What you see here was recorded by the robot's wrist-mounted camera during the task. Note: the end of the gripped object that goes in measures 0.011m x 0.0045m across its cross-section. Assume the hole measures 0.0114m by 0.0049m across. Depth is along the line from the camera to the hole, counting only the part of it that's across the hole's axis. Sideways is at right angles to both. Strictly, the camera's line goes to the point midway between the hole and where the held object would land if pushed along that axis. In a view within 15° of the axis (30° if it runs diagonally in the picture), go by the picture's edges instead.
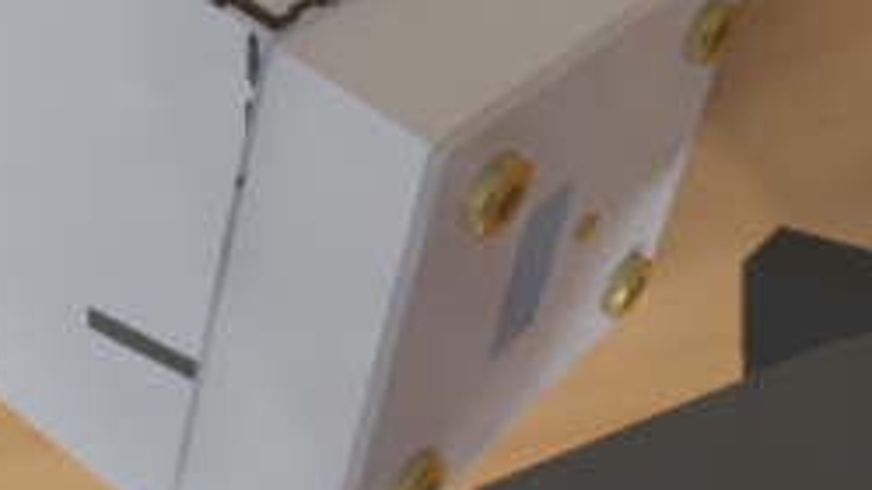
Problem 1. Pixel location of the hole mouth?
(531, 271)

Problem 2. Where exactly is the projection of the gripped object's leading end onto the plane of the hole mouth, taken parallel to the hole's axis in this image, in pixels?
(593, 222)

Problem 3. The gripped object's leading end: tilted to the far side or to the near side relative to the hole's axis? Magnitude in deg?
14° to the far side

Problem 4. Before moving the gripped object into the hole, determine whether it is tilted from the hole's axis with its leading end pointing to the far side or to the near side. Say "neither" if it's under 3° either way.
far side

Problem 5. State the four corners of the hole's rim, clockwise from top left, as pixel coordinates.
(528, 214), (579, 172), (533, 324), (482, 371)

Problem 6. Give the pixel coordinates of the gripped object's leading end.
(757, 327)

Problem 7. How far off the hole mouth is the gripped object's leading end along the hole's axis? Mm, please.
12 mm

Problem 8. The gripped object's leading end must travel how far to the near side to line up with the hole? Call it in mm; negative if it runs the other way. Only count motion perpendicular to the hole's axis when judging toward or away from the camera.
5

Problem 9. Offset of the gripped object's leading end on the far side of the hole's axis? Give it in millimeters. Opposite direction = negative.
5

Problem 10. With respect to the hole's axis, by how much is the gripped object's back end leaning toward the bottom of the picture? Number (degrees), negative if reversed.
-13

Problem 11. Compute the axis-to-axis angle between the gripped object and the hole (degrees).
19
